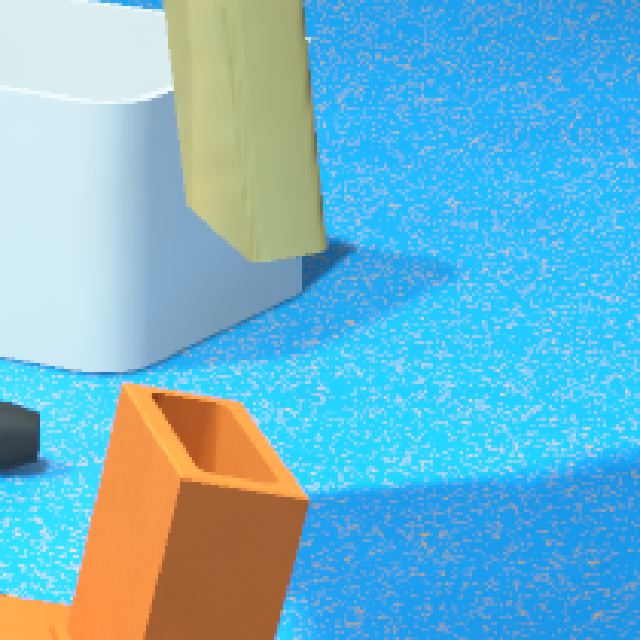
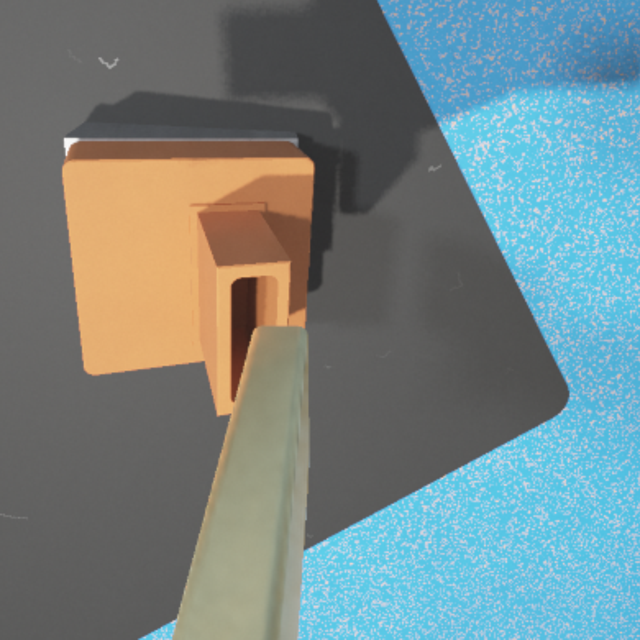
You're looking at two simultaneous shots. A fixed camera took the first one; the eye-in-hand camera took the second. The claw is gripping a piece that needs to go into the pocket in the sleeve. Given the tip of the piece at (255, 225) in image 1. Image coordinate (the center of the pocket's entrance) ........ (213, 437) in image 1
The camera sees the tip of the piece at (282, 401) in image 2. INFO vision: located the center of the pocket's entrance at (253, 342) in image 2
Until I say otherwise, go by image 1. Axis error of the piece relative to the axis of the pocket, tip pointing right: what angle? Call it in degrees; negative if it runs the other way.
19
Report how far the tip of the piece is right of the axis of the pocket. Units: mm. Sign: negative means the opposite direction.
-1
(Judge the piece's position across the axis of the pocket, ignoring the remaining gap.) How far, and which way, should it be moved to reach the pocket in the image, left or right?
1 mm right
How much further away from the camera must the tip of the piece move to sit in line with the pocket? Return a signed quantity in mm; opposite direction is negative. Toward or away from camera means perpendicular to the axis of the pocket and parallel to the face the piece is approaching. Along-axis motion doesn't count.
-3
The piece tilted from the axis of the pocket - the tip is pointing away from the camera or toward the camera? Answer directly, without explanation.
away
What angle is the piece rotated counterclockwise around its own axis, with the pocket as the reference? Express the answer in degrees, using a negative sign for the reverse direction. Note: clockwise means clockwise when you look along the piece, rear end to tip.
3
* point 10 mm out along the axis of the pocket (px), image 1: (229, 368)
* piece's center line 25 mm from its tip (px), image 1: (235, 42)
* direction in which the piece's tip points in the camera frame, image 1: [0.09, 0.90, 0.44]
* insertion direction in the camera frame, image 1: [-0.24, 0.90, 0.36]
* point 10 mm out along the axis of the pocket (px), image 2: (262, 364)
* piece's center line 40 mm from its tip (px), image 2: (257, 577)
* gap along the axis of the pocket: 29 mm
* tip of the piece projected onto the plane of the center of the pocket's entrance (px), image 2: (253, 329)
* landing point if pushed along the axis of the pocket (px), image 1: (207, 429)
